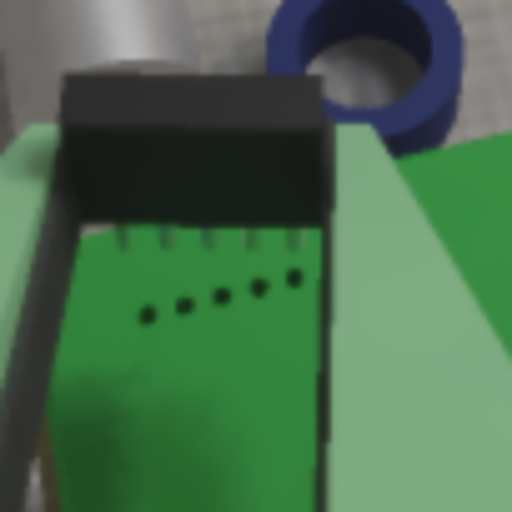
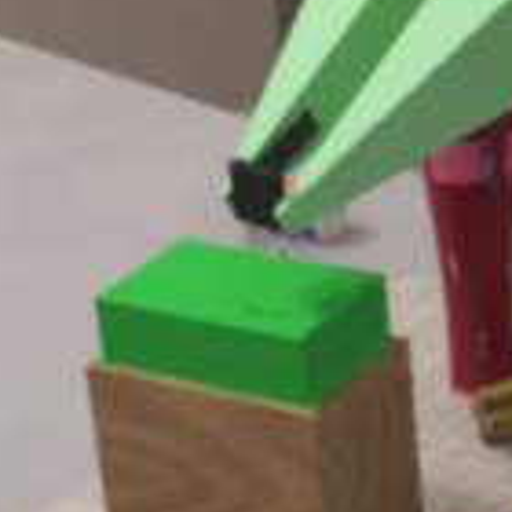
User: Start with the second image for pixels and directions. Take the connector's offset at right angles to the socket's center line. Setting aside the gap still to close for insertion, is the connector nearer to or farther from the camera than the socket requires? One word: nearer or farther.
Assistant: farther
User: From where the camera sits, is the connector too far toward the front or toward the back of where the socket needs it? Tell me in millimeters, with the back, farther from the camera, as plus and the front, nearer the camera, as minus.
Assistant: +1.6 mm
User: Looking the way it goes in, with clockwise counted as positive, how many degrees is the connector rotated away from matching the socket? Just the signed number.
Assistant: +15
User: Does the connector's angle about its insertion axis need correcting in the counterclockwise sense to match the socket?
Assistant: Yes.
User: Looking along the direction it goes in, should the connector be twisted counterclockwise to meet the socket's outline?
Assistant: Yes.
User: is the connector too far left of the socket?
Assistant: no
